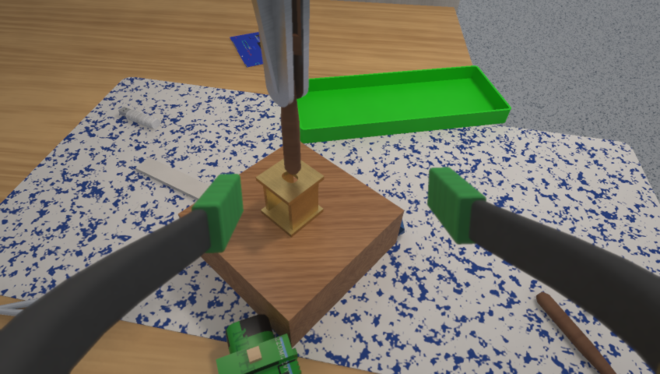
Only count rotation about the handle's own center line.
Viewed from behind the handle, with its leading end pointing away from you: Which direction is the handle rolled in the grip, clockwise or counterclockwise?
counterclockwise
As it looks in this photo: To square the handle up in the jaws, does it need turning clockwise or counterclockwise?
clockwise
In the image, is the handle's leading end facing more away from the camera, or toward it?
away
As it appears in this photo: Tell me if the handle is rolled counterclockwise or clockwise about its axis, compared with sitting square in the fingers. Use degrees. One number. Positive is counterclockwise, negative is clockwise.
32
